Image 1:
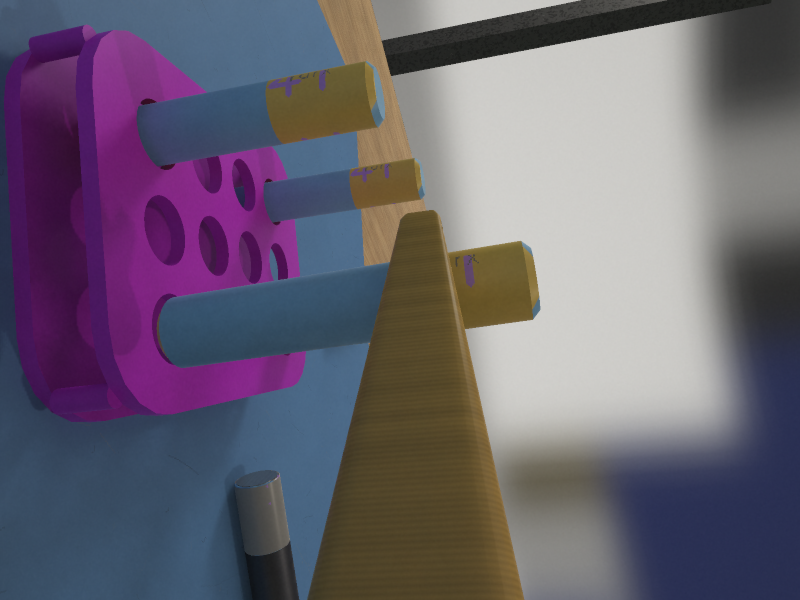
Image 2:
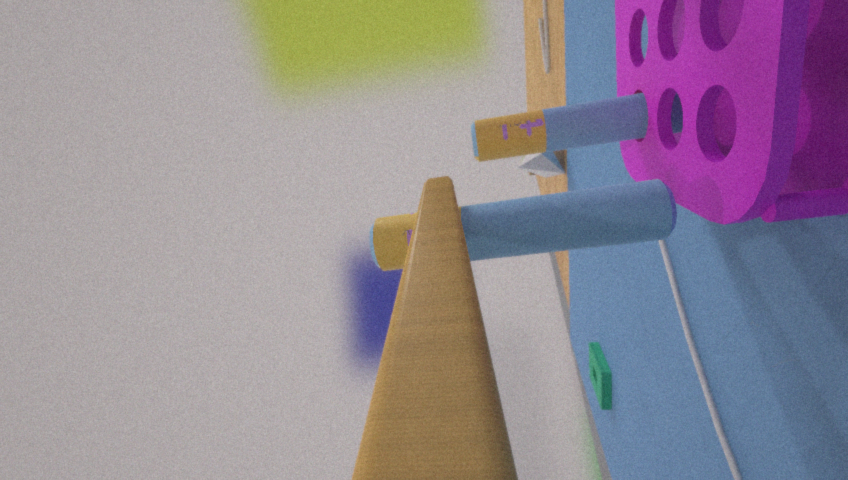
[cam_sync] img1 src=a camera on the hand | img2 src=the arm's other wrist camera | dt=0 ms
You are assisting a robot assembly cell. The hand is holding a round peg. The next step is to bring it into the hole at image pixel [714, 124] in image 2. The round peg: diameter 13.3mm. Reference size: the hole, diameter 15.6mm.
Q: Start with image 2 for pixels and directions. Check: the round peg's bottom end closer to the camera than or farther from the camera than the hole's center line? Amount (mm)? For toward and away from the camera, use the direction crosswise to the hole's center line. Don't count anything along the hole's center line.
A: 1.4 mm farther
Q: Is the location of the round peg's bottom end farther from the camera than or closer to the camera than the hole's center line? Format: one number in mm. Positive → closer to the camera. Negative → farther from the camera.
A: -1.4
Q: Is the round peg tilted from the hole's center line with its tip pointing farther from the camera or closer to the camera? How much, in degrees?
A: 1° closer
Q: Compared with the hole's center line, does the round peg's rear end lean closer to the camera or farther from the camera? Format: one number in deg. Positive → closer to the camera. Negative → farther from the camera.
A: -1
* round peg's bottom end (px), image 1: (173, 333)
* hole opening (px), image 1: (173, 329)
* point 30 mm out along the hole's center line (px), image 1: (304, 312)
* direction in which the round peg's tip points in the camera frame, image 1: [-0.97, 0.15, 0.18]
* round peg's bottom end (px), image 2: (666, 208)
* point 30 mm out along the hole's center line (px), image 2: (563, 146)
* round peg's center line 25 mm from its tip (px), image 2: (548, 223)
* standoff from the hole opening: 9.8 mm
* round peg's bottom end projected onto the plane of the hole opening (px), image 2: (716, 202)
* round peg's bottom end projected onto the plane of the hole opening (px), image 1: (126, 339)
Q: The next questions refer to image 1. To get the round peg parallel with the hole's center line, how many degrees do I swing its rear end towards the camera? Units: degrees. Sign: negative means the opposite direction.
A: -1
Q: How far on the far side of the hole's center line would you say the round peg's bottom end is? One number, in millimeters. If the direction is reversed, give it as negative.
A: -16.3
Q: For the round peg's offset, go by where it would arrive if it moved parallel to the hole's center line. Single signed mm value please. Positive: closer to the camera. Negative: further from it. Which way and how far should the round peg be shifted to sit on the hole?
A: -16.3
